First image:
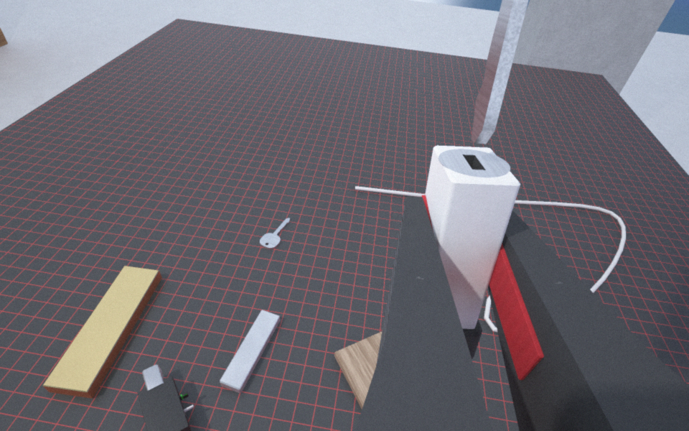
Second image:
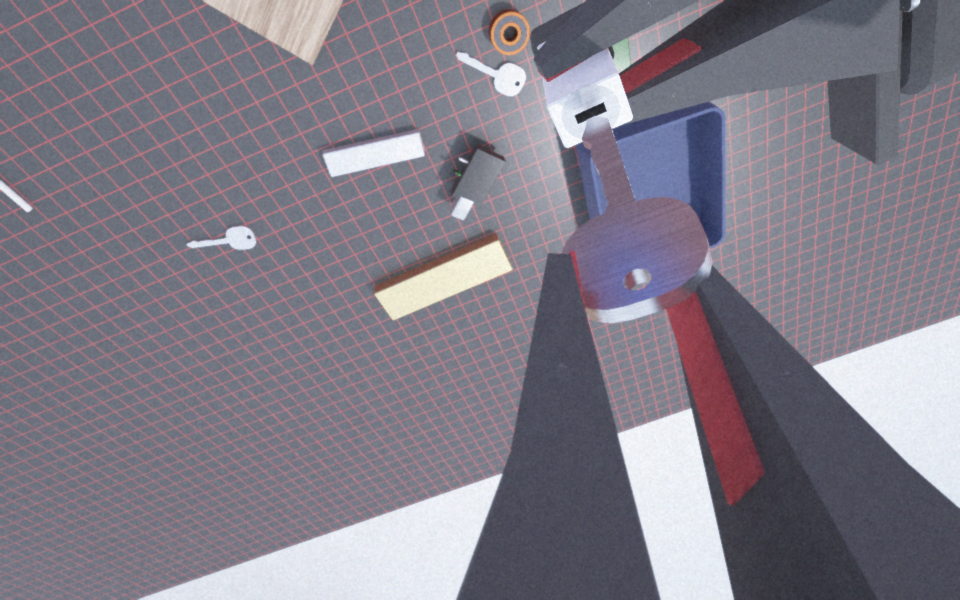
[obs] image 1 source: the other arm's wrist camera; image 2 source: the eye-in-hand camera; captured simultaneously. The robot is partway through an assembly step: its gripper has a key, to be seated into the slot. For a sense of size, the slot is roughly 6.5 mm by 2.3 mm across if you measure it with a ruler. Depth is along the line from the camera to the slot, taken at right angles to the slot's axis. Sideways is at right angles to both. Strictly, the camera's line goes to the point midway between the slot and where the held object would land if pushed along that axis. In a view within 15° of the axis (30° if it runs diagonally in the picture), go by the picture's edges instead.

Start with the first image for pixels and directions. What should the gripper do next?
It's lined up and straight, so push it straight in.
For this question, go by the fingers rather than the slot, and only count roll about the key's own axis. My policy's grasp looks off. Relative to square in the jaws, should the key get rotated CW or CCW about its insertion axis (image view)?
CW
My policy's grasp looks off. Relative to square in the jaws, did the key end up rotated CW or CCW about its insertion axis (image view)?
CCW
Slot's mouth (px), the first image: (473, 162)
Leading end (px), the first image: (478, 141)
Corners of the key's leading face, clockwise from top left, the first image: (471, 139), (482, 139), (486, 143), (474, 143)
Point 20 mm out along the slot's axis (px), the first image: (503, 36)
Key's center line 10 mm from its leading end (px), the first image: (493, 80)
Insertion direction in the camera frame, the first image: [-0.05, 0.85, 0.52]
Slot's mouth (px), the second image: (590, 113)
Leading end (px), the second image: (592, 121)
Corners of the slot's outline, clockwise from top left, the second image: (574, 115), (603, 101), (607, 111), (577, 124)
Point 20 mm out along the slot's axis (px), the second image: (604, 164)
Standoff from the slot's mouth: 3.8 mm
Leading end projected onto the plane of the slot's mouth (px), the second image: (590, 113)
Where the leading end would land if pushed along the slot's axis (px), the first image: (473, 162)
